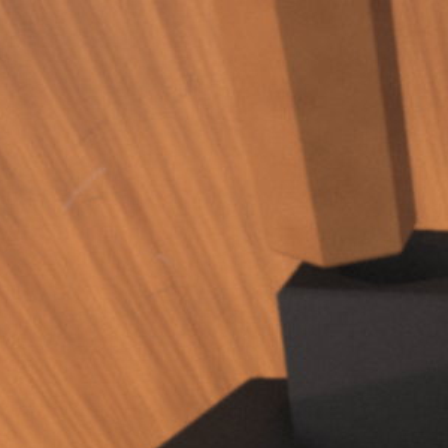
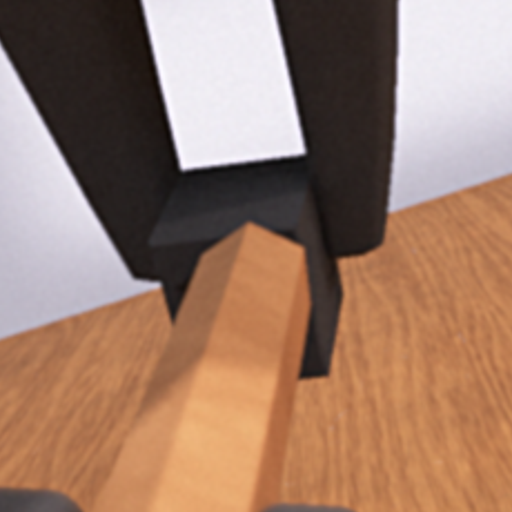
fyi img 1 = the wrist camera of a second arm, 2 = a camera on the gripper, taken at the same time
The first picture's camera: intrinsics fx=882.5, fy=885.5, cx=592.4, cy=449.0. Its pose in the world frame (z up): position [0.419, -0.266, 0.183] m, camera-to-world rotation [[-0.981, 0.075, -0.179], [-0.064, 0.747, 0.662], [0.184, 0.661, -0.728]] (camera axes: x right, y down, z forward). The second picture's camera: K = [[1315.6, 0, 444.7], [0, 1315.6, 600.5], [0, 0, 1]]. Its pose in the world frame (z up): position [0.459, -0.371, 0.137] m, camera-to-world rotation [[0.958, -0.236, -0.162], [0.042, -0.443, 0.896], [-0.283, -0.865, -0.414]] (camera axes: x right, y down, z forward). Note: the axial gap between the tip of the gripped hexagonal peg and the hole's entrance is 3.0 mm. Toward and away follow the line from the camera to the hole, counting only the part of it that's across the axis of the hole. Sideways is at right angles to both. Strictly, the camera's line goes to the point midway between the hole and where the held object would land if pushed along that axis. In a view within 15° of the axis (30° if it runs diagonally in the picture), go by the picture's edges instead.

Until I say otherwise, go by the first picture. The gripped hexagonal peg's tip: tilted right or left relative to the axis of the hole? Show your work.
Tip at (345, 238)
10 mm back along its center line: (324, 113)
If it were straight, that would be at (334, 111)
The difference has a component of 10.2 px left
At about 13.53 px/mm, that's 10.2 / 13.53 = 0.8 mm
Its back end leans asin(0.8 / 10) = 5° that way, so its tip points right
So: Right
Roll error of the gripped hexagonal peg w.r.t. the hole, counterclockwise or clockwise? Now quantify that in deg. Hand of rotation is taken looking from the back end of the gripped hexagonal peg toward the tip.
Clockwise, 4 deg
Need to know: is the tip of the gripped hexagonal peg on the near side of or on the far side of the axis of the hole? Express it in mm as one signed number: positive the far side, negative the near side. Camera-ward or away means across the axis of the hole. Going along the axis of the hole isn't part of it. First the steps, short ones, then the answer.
The first picture: tip at (345, 238), hole at (398, 257)
The second picture: tip at (257, 279), hole at (241, 313)
Let g be the gap along the axis, d the offset away from the first picture's camera, and s the offset to the right in the first picture
s ≈ -4.3 mm
In the first picture it looks 1.5 mm out along the axis: 0.95 g + 0.31 d + 0.01 s = 1.5
In the second picture it looks 0.5 mm across the axis (right is positive): 0.64 d - 0.77 s = 0.5
Solving: g = 3.1 mm, d = -4.4 mm
So: -4.4
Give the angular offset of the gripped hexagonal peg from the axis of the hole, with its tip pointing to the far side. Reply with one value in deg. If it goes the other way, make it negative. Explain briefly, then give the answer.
If it were straight, the gripped hexagonal peg would be seen about 73° from end-on
It's seen about 69° from end-on
Its back end leans 73 - 69 = 4° to the near side, so its tip points to the far side
So: +4
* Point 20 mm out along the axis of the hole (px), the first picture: (384, 8)
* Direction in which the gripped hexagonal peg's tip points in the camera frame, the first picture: [0.00, 0.81, 0.58]
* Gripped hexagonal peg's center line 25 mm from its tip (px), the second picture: (232, 366)
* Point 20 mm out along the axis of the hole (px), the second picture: (213, 400)
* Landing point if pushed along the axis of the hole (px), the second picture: (260, 267)
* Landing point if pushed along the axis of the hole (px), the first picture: (348, 274)
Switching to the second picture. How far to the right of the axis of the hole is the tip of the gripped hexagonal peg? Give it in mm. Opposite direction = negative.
+0.6
